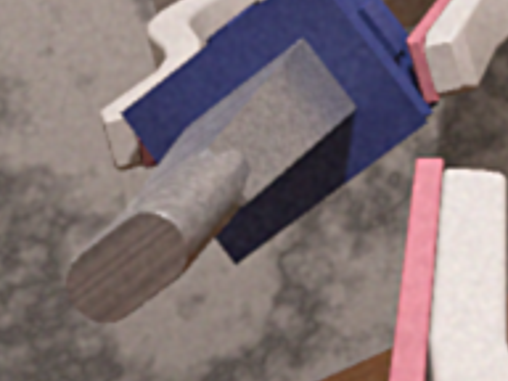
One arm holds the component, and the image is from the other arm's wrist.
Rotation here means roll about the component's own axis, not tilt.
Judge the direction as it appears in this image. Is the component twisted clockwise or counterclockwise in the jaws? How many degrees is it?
23 degrees counterclockwise

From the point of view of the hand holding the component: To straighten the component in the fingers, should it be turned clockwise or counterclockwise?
counterclockwise
